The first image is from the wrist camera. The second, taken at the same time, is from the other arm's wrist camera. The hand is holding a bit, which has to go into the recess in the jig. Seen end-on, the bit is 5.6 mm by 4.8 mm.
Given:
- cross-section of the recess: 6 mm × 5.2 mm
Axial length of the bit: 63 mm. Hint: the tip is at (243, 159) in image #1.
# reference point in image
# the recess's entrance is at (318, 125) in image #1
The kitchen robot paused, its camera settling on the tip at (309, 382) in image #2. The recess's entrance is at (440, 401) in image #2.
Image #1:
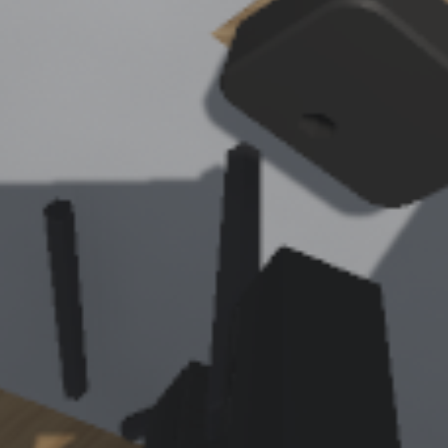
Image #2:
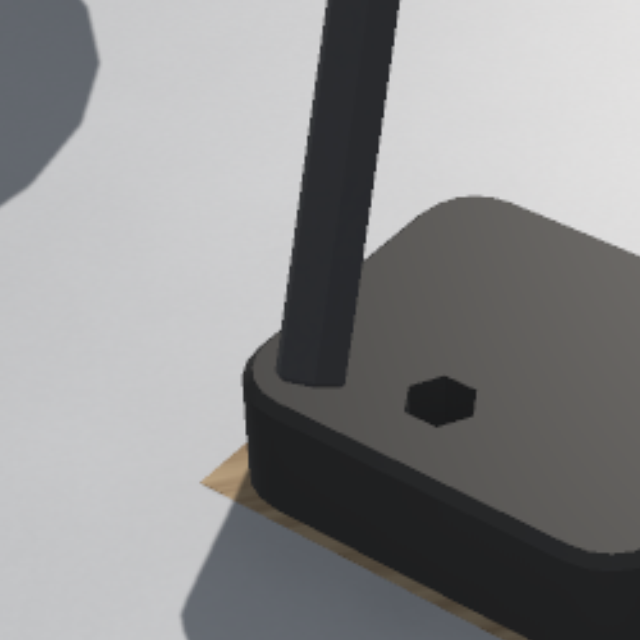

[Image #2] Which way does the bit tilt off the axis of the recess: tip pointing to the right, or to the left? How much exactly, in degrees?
Left, 10 degrees
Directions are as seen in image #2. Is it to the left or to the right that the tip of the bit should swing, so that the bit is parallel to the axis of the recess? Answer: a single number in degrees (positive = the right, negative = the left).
10
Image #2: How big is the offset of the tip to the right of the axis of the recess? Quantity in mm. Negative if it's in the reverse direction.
-10
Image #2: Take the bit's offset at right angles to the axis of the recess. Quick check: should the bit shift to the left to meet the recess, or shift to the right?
It should shift to the right.
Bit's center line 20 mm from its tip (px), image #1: (241, 217)
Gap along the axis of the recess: 6 mm
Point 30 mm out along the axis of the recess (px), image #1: (272, 311)
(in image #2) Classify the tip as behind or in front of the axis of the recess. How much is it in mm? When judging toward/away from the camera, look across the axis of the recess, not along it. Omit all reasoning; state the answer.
In front, 4 mm
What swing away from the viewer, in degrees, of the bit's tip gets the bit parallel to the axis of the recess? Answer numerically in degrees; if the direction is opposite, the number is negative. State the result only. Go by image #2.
33
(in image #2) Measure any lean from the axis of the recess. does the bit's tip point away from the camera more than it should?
no
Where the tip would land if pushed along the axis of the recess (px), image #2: (312, 439)
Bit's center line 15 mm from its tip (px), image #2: (338, 177)
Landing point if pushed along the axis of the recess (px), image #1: (252, 129)
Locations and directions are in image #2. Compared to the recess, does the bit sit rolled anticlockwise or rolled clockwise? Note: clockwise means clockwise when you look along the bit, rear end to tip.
Anticlockwise
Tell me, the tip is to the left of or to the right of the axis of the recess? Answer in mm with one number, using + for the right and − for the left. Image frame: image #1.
-9
